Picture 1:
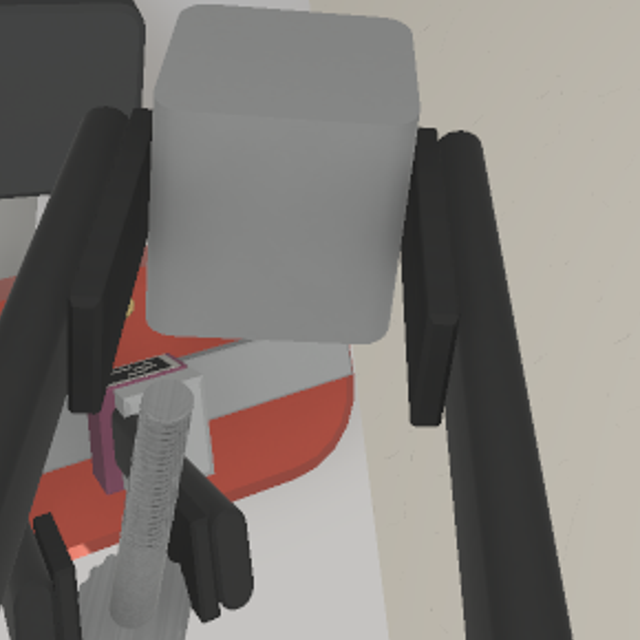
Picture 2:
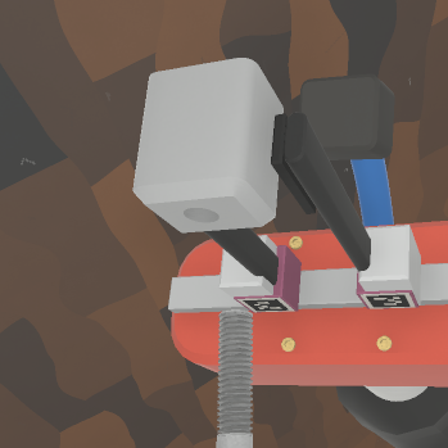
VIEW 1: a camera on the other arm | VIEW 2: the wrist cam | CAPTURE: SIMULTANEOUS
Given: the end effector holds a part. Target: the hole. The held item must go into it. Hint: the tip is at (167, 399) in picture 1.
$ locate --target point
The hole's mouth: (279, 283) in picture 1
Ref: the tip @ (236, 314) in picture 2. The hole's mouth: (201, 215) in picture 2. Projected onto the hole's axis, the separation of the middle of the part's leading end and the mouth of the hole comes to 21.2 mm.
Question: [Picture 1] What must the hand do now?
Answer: Tilt the part's back end 5 deg to the right, pivoting on its tip. Move the part 11.0 mm to the right and 4.9 mm nearer to the camera. Then guide it straight in.
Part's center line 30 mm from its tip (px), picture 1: (137, 578)
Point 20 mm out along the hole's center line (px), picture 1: (265, 427)
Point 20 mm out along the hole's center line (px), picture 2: (190, 315)
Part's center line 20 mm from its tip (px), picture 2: (234, 432)
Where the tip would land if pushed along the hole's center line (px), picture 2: (246, 201)
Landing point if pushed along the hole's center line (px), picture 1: (175, 249)
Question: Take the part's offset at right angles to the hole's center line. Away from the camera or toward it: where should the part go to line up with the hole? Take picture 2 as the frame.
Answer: Away from it
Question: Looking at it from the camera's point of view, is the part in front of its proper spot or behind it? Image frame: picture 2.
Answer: front
